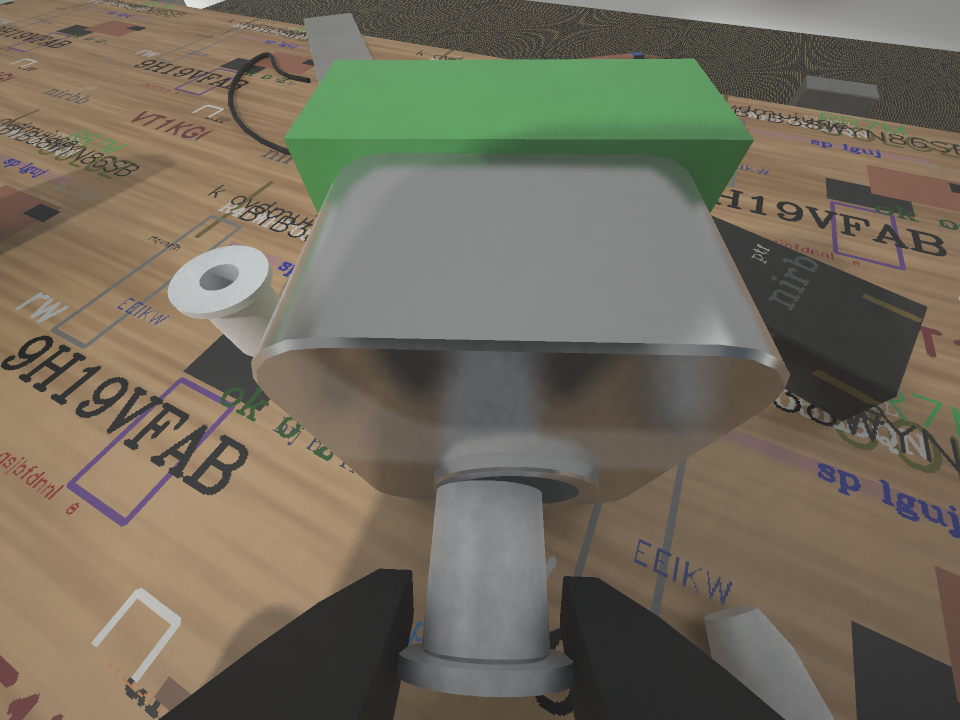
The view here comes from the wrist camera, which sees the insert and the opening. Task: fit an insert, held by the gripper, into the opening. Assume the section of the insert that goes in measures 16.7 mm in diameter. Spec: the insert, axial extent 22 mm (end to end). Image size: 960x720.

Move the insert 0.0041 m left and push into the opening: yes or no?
No. That move goes the wrong way. Shift the insert 0.0041 m right. Then slide it straight in.
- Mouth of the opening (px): (514, 492)
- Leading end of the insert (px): (489, 493)
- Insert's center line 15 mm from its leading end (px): (486, 606)
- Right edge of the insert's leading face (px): (541, 494)
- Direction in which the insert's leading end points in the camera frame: [0.03, -0.85, 0.53]
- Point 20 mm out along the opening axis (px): (517, 653)
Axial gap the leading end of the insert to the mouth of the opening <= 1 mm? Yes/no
Yes
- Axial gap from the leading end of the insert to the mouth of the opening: 0.0002 m
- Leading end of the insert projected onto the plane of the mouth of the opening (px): (489, 492)
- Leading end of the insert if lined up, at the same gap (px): (514, 493)
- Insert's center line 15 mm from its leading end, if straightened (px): (486, 606)
